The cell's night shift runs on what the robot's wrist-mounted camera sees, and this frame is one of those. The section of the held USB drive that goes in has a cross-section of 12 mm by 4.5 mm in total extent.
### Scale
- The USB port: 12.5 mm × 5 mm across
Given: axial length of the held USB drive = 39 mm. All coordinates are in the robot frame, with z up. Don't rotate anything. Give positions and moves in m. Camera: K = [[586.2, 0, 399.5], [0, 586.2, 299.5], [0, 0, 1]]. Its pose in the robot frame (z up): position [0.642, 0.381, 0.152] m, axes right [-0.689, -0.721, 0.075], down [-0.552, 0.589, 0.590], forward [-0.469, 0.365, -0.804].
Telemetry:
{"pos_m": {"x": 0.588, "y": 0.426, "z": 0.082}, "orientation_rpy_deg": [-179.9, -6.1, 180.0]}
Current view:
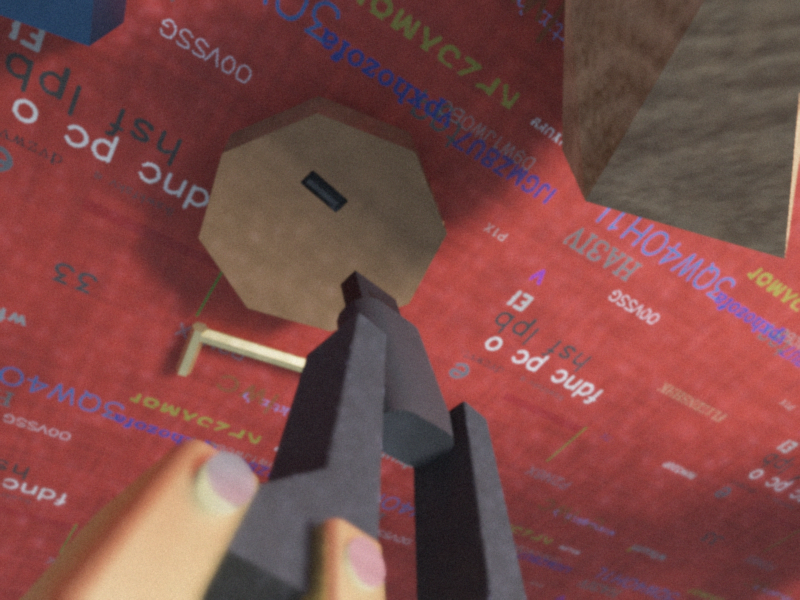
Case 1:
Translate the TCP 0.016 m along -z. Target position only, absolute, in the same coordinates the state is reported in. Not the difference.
{"x": 0.588, "y": 0.426, "z": 0.066}
